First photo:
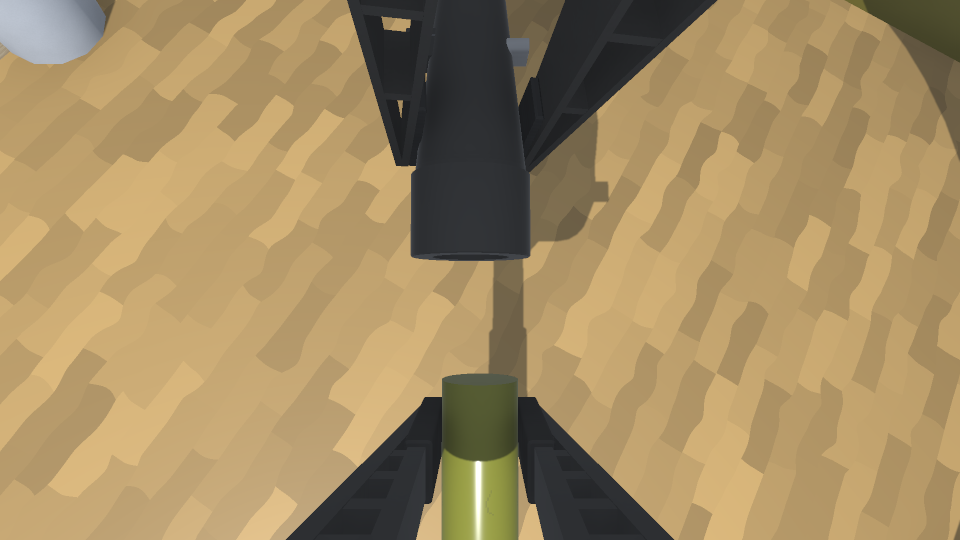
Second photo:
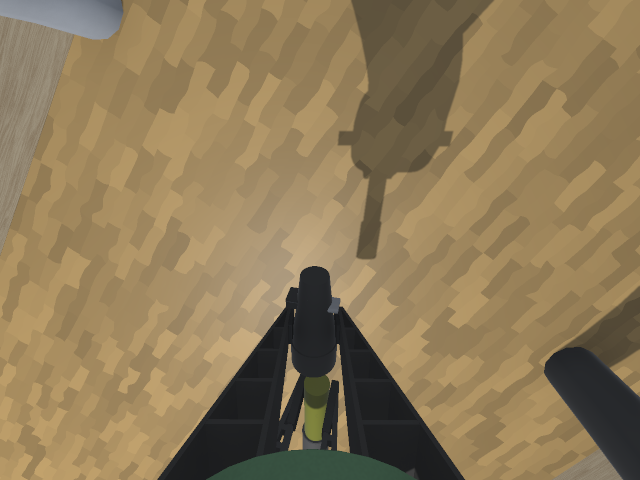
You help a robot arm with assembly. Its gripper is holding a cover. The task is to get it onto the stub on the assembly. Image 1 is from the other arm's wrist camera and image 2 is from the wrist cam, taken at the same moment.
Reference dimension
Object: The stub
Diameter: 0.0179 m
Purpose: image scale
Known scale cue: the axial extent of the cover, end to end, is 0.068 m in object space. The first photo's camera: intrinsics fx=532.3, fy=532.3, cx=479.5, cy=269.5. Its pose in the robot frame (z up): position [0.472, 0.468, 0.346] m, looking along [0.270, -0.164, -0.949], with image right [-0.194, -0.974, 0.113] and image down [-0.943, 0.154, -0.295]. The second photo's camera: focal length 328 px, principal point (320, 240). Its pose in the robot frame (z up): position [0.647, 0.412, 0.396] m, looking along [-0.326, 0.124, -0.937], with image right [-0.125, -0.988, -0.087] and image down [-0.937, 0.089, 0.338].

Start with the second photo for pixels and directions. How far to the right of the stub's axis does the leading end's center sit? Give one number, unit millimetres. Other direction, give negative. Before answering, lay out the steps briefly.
Leading end at (313, 357), stub at (316, 383)
Gap along the axis ≈ 28.7 mm
Pushed straight on, it lands at (313, 383)
Its miss has a component of 3.4 px to the left
Scale that way ≈ 1.46 px/mm
Offset = 3.4 / 1.46 = 2.3 mm
=> -2.3

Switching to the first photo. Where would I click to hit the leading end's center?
(470, 257)

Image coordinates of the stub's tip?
(480, 378)

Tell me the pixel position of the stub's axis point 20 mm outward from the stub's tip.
(480, 293)

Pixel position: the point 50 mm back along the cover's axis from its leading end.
(470, 50)

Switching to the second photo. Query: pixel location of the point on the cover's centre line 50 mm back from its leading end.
(314, 301)

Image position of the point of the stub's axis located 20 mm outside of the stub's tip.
(317, 365)

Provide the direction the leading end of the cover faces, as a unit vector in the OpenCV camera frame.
[-0.02, 0.82, 0.57]

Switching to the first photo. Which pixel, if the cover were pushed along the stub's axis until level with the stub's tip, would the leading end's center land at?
(470, 379)
